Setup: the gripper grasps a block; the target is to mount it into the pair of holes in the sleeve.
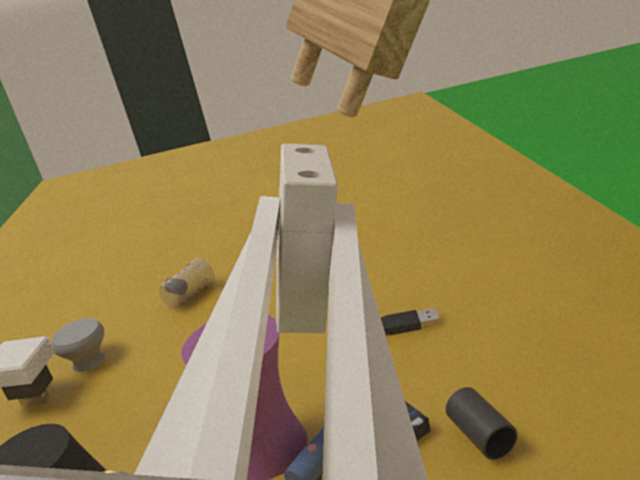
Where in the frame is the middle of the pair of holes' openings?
[307, 161]
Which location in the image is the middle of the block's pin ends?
[321, 98]
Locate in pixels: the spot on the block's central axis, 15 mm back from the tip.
[347, 26]
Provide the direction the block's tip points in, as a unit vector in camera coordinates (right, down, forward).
[-0.34, 0.86, 0.39]
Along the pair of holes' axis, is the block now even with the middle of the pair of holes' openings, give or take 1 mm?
no
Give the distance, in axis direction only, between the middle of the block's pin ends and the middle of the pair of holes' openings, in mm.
14.7 mm
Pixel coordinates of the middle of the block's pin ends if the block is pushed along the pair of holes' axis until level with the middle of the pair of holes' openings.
[317, 166]
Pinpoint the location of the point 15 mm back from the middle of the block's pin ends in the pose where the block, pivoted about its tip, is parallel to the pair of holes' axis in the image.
[327, 21]
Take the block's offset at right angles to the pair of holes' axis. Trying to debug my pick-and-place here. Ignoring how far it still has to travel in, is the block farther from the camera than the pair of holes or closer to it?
Closer
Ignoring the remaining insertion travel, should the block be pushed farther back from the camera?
Yes.
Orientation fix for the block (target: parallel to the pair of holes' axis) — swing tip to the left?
no
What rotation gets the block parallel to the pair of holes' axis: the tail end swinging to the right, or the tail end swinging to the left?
left
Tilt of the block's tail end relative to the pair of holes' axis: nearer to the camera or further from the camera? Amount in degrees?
0 deg
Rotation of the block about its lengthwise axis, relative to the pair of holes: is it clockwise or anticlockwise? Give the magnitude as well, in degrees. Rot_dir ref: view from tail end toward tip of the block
anticlockwise, 32 deg
